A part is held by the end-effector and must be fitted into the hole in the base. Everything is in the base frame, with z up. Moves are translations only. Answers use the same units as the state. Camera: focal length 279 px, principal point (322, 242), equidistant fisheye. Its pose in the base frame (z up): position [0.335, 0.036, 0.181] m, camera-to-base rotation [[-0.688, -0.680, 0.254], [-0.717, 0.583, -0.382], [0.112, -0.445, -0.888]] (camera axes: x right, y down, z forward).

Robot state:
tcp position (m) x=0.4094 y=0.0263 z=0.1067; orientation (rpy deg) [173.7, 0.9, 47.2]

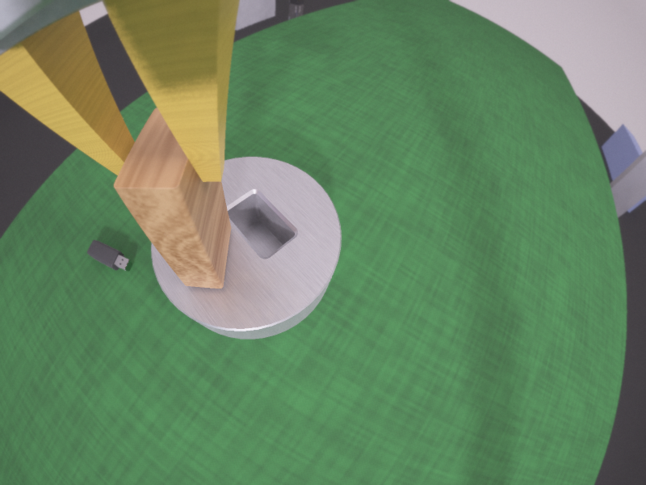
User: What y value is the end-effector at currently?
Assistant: 0.0263

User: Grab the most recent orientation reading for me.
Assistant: [173.7, 0.9, 47.2]

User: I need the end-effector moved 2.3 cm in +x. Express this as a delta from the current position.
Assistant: x=0.0230 y=0.0000 z=0.0000
